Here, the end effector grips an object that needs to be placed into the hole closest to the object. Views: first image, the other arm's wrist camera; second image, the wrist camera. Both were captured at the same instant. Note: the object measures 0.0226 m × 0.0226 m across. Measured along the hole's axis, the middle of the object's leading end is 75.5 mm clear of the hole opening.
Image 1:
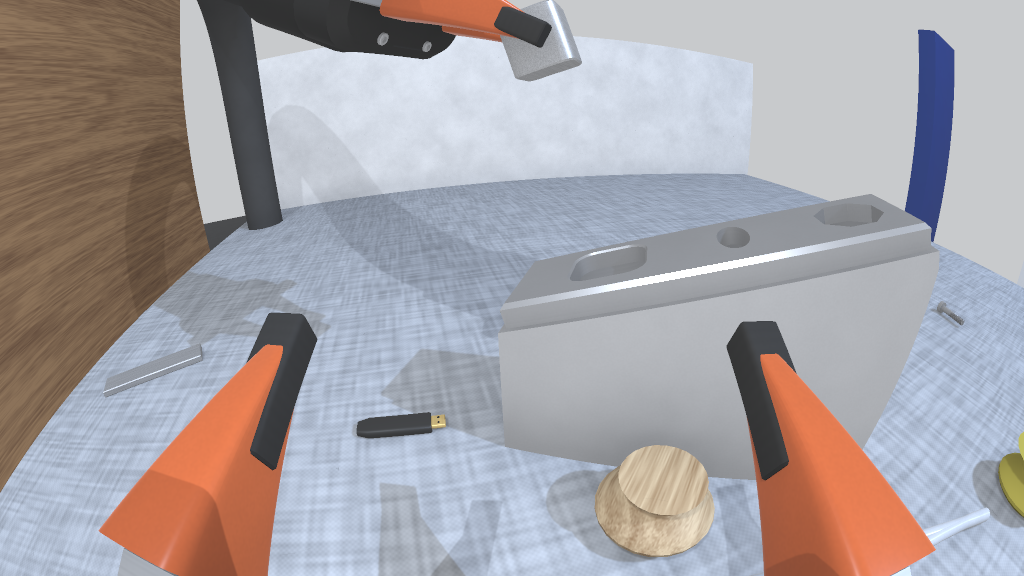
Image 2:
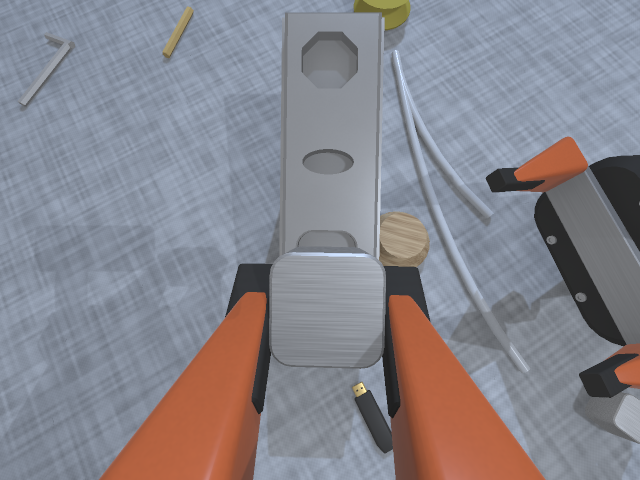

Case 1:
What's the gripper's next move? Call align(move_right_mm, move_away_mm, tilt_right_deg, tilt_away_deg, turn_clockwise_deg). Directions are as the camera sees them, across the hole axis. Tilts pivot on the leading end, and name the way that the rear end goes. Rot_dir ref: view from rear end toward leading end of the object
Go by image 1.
align(-0.1, 0.8, 0, 0, 0)
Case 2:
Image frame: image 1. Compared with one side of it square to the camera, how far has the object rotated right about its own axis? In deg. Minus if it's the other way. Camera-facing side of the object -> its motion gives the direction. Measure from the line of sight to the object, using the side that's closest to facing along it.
-11
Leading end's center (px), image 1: [550, 71]
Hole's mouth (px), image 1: [608, 261]
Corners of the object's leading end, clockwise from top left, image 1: [514, 78], [573, 58], [582, 64], [531, 81]
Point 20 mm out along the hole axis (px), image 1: [595, 212]
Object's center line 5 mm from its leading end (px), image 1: [545, 58]
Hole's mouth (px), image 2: [326, 261]
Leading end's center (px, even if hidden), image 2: [327, 289]
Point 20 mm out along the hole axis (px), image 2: [326, 265]
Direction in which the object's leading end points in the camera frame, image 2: [0.03, -0.03, 1.00]
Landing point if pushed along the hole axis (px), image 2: [327, 260]
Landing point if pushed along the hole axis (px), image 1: [608, 262]
